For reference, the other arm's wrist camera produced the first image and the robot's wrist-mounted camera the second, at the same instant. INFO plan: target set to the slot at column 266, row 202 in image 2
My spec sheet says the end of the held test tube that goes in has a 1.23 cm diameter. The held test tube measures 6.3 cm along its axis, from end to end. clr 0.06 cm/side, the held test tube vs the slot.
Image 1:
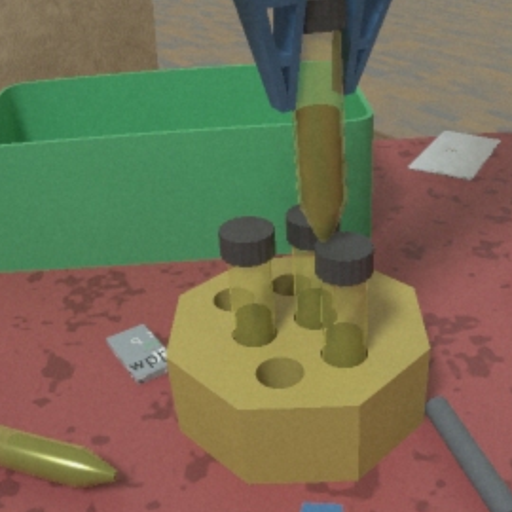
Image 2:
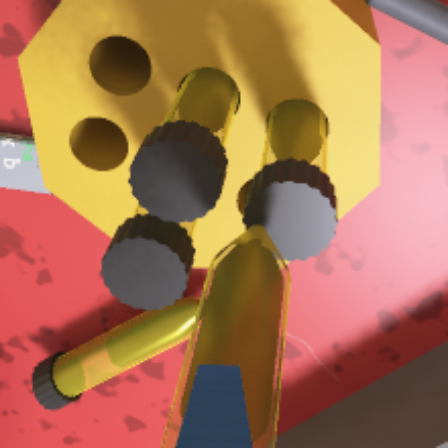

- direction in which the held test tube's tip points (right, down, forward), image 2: [0.13, -0.39, 0.91]
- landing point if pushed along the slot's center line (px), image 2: (272,135)
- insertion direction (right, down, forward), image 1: [0.00, 0.90, 0.44]
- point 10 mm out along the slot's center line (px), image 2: (263,228)
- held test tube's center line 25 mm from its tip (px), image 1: (319,149)
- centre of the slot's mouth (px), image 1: (279,372)
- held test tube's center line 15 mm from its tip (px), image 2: (246,295)
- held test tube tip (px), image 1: (324,239)
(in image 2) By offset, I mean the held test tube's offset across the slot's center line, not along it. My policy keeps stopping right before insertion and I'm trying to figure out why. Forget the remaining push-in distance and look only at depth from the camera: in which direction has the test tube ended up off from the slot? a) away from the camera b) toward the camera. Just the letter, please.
b
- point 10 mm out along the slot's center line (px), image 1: (277,344)
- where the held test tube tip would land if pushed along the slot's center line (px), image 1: (326,348)
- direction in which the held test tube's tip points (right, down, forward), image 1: [0.03, 0.90, 0.44]
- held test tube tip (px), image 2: (257,232)
